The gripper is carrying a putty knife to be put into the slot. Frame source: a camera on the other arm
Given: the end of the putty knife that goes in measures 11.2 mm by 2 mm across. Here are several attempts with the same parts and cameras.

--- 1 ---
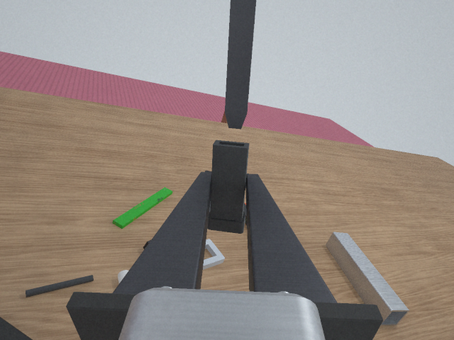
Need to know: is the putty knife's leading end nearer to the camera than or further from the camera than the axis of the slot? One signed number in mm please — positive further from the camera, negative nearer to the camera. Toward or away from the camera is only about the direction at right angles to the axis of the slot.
-5.0
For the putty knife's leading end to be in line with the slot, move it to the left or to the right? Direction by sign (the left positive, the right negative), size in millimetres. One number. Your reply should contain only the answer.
+1.3
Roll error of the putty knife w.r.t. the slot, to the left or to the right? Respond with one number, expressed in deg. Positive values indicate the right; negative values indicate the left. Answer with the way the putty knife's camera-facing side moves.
0
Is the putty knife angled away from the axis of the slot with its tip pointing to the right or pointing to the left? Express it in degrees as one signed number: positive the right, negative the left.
0
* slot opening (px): (231, 143)
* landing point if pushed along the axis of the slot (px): (233, 146)
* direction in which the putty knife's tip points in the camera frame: [-0.05, 0.92, 0.38]
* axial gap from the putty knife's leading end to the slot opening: 10.0 mm

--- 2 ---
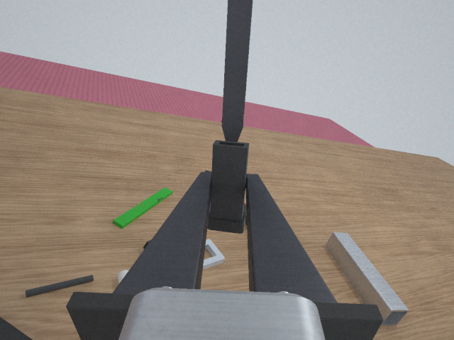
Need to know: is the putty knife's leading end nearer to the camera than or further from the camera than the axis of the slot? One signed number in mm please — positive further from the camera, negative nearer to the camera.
0.0
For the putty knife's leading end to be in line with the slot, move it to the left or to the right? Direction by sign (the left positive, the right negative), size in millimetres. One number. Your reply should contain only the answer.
0.0
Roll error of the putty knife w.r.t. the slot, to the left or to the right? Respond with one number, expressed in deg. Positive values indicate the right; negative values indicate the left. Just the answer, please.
0
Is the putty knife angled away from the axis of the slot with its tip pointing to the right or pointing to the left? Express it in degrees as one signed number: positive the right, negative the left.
0
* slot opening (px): (231, 143)
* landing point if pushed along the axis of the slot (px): (231, 143)
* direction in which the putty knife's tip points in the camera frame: [-0.05, 0.92, 0.38]
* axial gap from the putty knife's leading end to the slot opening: 1.5 mm

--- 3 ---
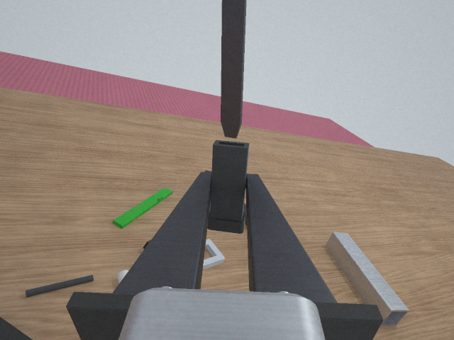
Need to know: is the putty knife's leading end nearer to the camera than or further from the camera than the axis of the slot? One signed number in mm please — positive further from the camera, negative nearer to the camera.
-4.6
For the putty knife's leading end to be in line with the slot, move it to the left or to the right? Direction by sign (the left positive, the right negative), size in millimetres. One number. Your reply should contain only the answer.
-0.6
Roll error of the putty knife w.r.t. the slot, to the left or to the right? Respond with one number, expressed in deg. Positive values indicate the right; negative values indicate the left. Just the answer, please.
-20
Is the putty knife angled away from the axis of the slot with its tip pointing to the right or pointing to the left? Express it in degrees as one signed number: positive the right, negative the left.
+2
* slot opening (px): (231, 143)
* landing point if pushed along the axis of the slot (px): (230, 146)
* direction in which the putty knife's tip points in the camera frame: [-0.02, 0.93, 0.38]
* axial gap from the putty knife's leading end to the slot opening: 4.9 mm
